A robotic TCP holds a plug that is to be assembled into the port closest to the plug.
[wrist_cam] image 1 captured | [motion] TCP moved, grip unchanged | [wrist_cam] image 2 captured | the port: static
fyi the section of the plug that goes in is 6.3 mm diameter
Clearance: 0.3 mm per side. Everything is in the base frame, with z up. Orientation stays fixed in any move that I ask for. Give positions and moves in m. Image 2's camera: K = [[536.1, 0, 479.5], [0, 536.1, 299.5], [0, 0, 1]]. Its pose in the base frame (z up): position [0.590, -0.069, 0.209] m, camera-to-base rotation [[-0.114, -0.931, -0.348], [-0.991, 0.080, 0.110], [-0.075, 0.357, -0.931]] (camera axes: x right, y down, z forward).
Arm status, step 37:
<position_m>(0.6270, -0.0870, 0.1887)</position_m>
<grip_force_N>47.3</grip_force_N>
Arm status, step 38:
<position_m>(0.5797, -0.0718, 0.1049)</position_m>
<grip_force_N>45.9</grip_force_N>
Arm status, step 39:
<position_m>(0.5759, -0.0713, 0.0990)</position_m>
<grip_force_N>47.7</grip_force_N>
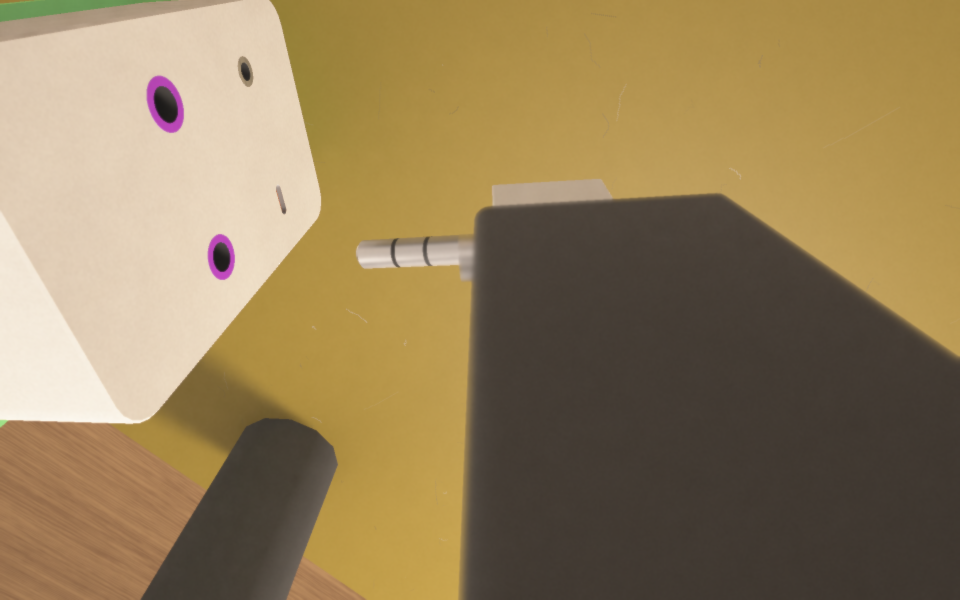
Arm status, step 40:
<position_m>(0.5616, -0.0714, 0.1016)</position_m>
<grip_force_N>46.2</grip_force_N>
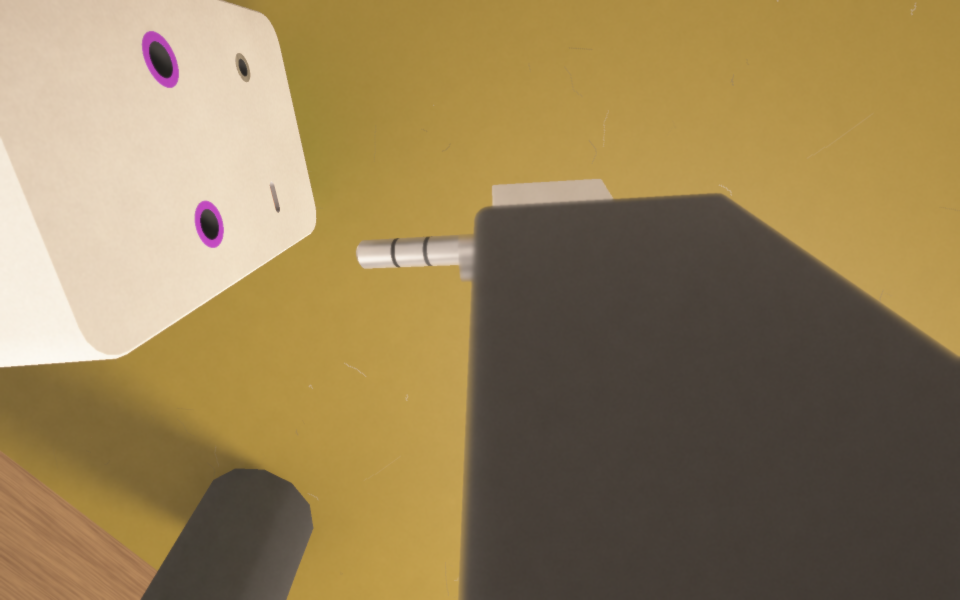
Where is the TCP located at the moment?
(0.5616, -0.0714, 0.1016)

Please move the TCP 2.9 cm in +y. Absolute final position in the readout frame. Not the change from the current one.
(0.5616, -0.0424, 0.1016)

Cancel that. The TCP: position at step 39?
(0.5759, -0.0713, 0.0990)
